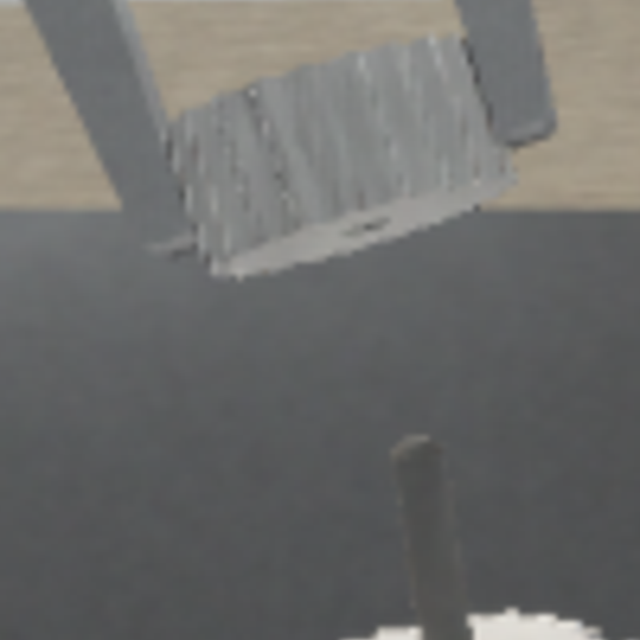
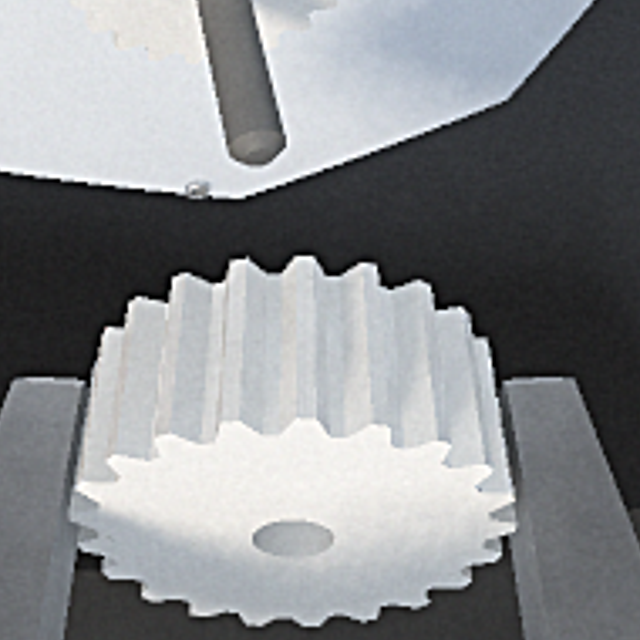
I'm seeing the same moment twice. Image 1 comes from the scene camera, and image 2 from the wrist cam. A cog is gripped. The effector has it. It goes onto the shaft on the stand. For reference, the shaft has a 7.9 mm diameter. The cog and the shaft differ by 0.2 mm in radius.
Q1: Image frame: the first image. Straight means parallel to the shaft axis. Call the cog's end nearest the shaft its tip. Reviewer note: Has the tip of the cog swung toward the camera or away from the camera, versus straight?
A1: The tip has swung 18° toward the camera.
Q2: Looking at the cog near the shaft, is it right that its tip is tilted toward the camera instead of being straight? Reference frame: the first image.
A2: Yes
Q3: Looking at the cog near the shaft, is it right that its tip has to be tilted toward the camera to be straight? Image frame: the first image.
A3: No
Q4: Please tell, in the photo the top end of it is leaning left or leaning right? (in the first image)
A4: left
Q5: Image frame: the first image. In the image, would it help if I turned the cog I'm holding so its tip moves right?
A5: No
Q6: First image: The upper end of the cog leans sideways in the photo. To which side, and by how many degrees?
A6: Left, 10°
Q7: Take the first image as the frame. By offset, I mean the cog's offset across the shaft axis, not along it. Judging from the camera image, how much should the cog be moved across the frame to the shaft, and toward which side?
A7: 2.5 mm toward the right
